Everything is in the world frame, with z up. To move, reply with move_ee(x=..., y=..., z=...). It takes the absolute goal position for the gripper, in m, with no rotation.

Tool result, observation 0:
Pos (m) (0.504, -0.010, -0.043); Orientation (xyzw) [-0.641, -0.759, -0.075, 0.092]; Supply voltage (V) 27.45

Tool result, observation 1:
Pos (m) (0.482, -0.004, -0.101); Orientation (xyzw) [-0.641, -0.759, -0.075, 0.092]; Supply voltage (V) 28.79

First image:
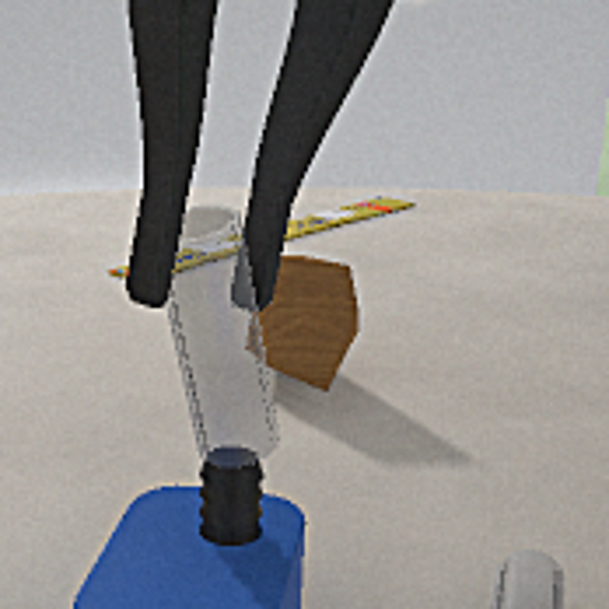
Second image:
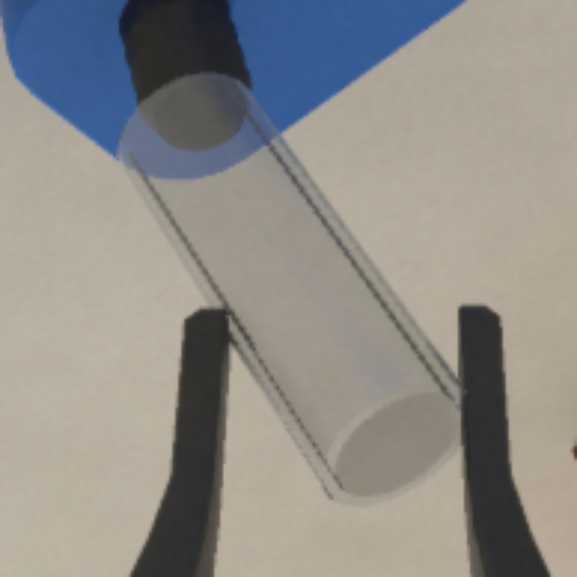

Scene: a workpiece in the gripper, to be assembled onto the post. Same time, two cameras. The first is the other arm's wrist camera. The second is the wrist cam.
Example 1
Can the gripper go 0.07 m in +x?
move_ee(x=0.552, y=-0.004, z=-0.101)
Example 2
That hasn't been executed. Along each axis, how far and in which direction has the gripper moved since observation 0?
(-0.022, 0.006, -0.058)
